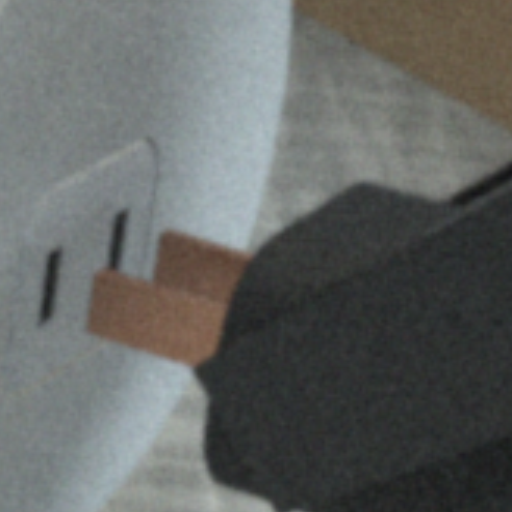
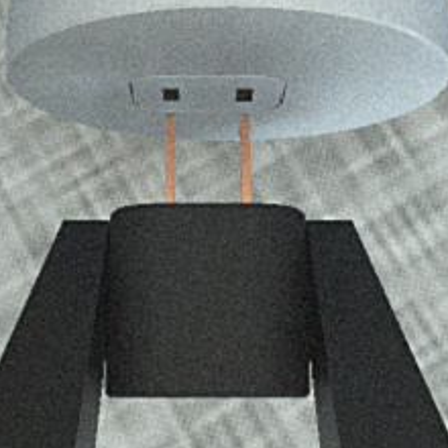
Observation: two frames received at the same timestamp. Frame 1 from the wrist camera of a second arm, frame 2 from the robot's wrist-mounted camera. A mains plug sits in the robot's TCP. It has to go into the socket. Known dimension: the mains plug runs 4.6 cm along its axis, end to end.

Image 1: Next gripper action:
It's lined up and straight, so slide it straight in.
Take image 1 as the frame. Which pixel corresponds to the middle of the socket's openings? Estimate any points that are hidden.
[84, 266]
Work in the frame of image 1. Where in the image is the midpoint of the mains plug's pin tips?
[124, 278]
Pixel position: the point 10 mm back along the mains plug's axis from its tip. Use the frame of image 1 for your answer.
[220, 308]
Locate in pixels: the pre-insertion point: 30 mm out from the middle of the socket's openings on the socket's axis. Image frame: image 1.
[377, 359]
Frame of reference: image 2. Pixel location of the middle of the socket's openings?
[207, 95]
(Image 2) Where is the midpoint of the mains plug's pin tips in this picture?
[207, 119]
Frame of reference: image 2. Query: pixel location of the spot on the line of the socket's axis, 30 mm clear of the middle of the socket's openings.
[207, 269]
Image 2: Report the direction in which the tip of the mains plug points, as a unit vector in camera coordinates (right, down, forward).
[0.00, -0.95, 0.31]
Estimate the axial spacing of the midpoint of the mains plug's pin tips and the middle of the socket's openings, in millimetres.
4.4 mm
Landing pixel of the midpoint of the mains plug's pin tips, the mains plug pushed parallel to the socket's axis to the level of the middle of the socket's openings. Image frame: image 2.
[207, 94]
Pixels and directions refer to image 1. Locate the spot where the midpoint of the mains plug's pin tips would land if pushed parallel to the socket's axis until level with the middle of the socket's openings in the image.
[84, 265]
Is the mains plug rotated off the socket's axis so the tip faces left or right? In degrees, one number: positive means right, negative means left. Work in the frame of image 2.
0
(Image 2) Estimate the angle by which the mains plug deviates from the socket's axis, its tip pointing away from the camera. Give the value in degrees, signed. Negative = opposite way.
0
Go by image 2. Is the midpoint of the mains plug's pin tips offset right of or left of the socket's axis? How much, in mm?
0.0 mm
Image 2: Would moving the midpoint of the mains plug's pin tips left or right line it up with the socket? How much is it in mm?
0.0 mm
